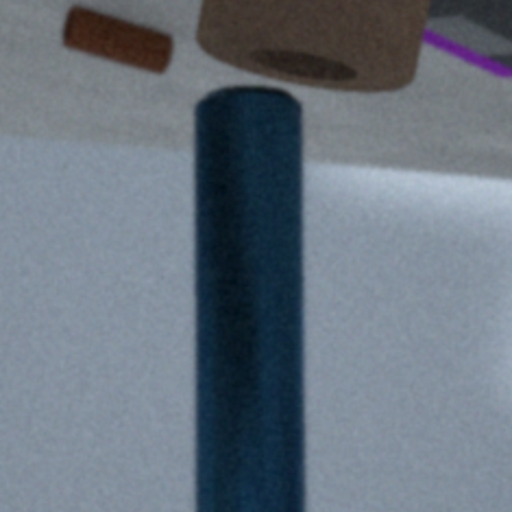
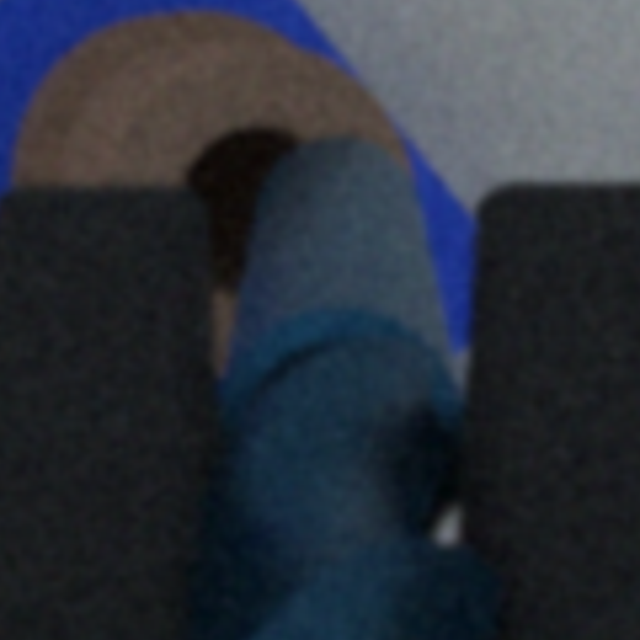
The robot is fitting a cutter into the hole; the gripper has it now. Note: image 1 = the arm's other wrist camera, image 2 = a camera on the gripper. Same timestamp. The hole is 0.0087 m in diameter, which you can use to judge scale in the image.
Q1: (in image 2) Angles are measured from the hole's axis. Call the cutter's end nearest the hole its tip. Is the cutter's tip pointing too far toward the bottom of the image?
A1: No
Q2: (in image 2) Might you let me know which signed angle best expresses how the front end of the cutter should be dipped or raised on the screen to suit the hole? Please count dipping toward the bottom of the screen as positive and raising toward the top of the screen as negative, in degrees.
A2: +5°
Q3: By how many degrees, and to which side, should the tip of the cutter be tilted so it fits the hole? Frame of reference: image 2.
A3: 11° to the left
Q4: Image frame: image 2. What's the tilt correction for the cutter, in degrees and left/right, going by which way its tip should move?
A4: 11° left
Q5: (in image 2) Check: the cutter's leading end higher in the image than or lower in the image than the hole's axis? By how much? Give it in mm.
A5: 0.2 mm lower
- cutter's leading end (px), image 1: (248, 96)
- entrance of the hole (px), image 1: (303, 65)
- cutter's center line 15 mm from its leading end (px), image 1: (249, 291)
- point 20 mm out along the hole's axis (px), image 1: (254, 320)
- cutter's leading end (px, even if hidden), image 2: (339, 218)
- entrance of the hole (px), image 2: (258, 211)
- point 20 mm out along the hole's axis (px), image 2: (331, 243)
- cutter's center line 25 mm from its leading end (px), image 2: (339, 325)
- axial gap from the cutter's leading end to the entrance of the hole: 3.2 mm
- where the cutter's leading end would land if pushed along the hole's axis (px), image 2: (328, 214)
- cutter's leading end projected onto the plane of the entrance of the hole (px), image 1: (256, 56)
